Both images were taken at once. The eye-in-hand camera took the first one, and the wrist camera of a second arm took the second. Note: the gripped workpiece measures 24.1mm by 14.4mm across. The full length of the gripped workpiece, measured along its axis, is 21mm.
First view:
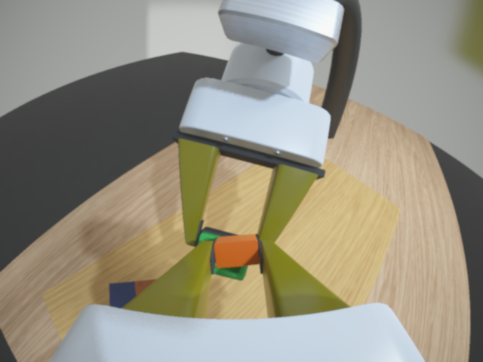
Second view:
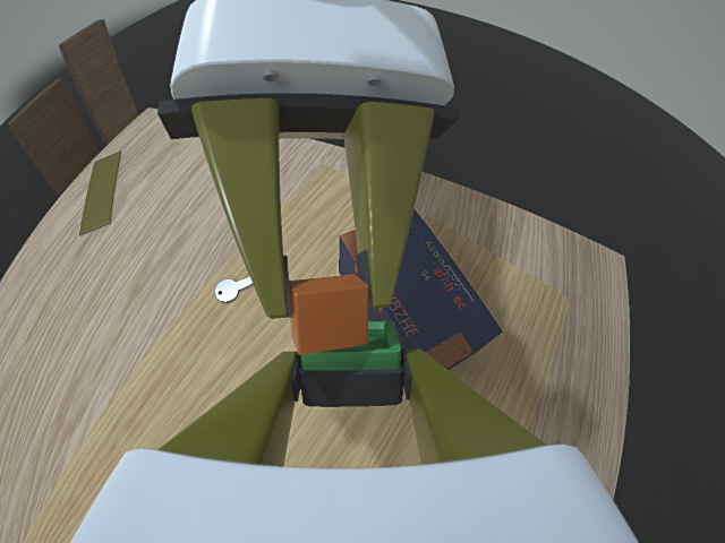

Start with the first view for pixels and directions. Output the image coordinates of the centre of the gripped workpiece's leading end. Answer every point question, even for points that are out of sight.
(237, 246)
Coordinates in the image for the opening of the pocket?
(222, 258)
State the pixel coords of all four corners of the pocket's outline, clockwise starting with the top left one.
(204, 239), (246, 250), (239, 275), (198, 265)
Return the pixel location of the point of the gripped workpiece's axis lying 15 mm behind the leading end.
(236, 251)
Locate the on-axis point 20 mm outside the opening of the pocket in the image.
(220, 267)
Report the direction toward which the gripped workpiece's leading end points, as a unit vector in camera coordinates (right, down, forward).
[0.00, 0.07, 1.00]
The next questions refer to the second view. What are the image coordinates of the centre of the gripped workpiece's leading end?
(328, 340)
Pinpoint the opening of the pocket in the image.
(350, 335)
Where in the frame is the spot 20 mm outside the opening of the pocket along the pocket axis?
(349, 286)
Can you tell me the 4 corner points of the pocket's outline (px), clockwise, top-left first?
(316, 325), (385, 324), (390, 346), (311, 347)
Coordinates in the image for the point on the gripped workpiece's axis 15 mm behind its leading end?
(327, 300)
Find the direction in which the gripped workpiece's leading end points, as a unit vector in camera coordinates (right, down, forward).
[-0.01, 0.96, 0.28]
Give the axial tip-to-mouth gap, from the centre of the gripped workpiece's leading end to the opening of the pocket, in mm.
4 mm
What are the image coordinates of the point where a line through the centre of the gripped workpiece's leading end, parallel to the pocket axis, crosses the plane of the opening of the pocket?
(329, 350)
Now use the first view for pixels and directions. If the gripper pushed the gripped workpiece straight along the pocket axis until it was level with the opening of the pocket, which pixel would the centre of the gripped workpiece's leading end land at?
(237, 245)
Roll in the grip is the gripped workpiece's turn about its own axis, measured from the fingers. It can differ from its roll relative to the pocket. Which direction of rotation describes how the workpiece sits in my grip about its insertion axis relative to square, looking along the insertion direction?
Counterclockwise
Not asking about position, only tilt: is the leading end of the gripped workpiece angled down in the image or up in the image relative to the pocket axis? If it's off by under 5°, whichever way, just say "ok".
ok
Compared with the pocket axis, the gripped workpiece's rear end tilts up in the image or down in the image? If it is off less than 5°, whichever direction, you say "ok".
ok
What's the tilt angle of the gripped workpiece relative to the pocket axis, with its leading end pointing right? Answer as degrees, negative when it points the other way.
1
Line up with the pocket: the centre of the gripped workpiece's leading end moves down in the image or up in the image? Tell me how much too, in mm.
Down, 9 mm
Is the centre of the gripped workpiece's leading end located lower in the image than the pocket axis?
No
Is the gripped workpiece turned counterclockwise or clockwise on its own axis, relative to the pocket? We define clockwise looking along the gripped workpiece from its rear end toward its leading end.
Counterclockwise
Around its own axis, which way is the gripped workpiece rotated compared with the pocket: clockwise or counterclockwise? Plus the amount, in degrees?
Counterclockwise, 20°
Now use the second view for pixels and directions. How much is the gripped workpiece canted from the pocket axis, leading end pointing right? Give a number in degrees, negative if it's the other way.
-1
